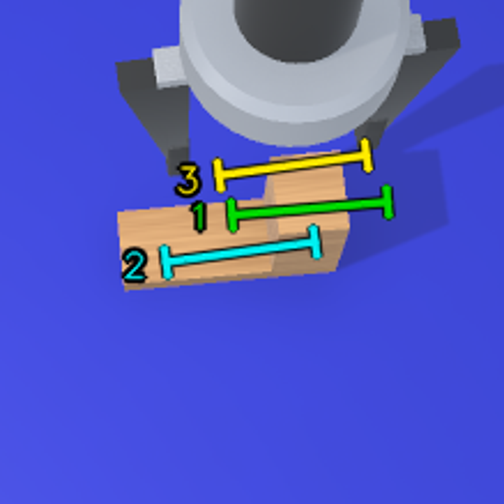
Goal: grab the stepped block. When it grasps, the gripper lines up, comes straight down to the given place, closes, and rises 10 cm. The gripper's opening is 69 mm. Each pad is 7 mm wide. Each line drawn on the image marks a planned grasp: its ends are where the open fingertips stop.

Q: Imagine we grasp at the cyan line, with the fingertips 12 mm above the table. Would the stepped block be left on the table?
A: Yes
